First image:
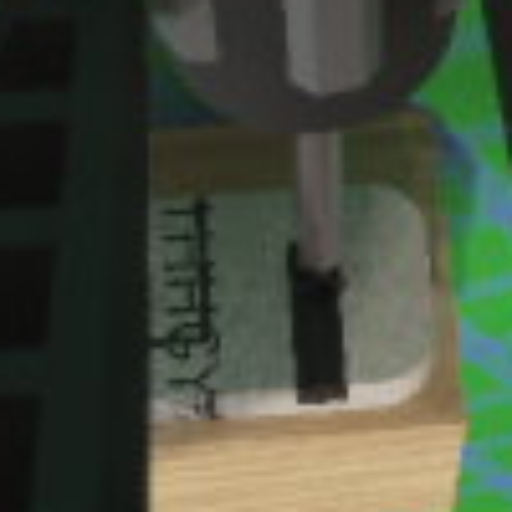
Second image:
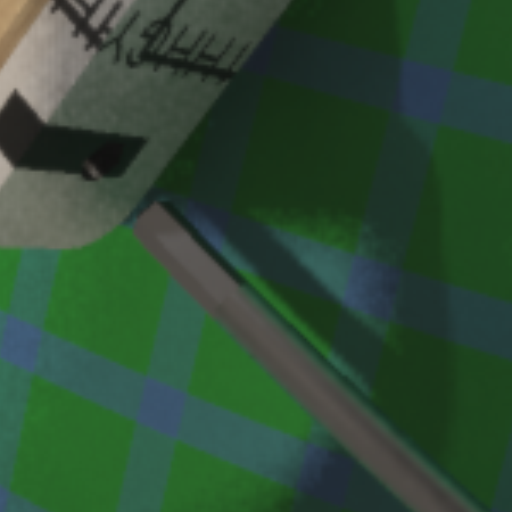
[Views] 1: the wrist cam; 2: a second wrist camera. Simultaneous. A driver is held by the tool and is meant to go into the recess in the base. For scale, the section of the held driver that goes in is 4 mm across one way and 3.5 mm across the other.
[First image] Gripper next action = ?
It's lined up and straight, so push it straight in.
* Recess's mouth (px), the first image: (321, 281)
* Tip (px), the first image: (320, 254)
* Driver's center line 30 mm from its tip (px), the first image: (311, 75)
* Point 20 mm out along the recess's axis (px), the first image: (317, 183)
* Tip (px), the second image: (149, 215)
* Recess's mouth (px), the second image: (102, 161)
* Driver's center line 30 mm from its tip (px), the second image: (421, 484)
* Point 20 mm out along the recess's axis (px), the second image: (262, 334)
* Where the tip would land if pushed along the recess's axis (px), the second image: (100, 161)
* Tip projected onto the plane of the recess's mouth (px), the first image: (321, 284)
